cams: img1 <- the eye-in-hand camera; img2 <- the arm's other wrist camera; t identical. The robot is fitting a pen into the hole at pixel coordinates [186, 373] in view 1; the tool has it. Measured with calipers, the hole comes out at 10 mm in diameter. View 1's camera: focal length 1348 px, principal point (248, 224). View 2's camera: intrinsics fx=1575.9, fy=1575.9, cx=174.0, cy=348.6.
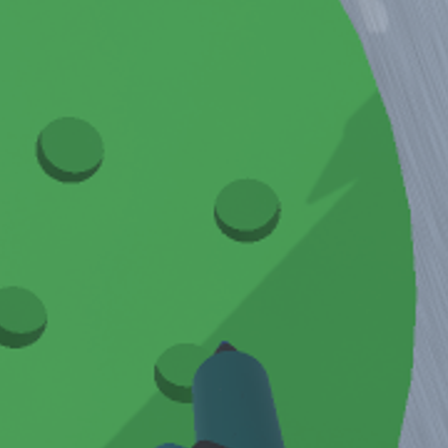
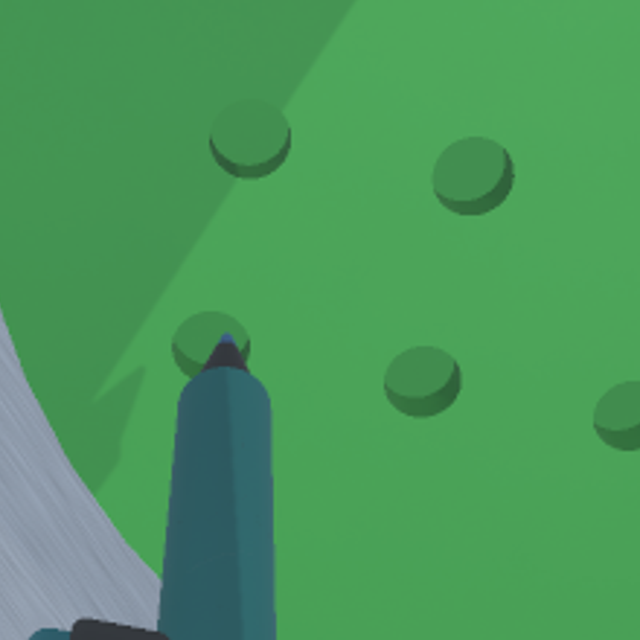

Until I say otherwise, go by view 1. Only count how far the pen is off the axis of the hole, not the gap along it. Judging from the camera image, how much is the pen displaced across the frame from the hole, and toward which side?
5 mm toward the right
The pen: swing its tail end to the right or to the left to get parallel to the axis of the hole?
Left
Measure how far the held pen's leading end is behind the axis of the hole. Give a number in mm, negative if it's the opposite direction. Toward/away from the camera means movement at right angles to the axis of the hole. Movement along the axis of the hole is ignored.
-15
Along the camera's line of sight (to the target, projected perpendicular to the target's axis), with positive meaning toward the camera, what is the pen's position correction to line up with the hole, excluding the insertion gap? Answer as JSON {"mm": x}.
{"mm": -15}
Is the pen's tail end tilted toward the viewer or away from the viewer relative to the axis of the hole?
Toward
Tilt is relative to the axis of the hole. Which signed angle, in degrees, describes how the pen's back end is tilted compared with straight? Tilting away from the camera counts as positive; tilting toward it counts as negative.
-4°
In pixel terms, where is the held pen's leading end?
(224, 343)
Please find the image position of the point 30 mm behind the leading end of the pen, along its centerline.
(236, 427)
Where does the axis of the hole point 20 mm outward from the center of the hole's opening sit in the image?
(183, 429)
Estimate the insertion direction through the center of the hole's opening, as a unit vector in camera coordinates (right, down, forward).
[-0.03, -0.28, 0.96]
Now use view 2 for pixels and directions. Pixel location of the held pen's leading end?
(227, 336)
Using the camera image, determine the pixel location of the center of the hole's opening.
(250, 139)
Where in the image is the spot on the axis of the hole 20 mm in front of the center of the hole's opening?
(255, 184)
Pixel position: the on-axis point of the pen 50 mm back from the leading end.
(217, 597)
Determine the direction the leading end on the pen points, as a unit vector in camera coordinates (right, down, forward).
[0.05, -0.43, 0.90]
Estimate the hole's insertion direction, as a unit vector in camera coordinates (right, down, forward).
[0.02, -0.37, 0.93]
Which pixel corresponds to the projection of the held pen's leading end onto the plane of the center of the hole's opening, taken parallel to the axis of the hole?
(224, 261)
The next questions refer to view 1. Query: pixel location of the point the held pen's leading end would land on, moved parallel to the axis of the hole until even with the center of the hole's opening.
(222, 281)
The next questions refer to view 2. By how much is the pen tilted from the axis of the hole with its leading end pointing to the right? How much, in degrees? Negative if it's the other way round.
2
